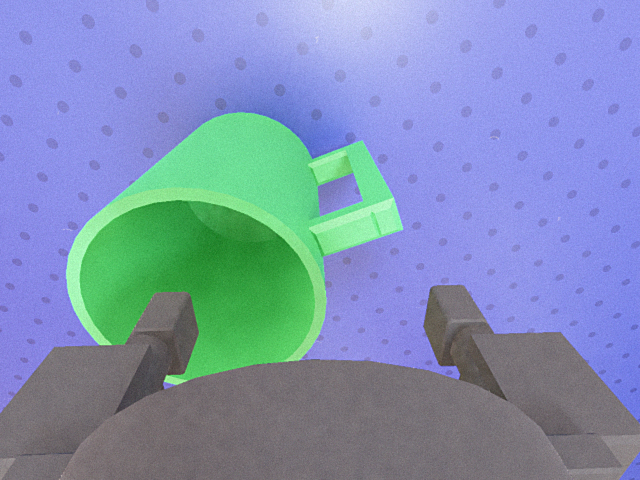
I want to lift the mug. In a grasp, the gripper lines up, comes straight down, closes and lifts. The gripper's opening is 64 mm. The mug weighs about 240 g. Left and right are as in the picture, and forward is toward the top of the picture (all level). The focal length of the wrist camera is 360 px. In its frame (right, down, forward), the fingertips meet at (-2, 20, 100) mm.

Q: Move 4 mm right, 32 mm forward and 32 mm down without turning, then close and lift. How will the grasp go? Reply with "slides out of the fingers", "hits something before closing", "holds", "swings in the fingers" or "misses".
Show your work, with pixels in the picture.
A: Open fingertips: (218, 165) and (422, 162)
Their height above the table: 83 mm
Way in: a finger hits the mug at (200, 200).
Answer: hits something before closing

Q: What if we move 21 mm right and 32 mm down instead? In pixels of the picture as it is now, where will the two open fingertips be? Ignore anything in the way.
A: (278, 251) and (456, 247)

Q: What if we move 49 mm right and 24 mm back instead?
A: (367, 368) and (568, 361)

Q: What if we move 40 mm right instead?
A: (338, 310) and (564, 304)

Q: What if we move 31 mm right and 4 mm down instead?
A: (308, 300) and (527, 294)

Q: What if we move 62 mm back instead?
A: (224, 446) and (401, 439)

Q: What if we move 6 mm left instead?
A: (171, 314) and (403, 307)

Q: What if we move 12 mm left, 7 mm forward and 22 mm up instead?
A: (105, 357) and (405, 348)
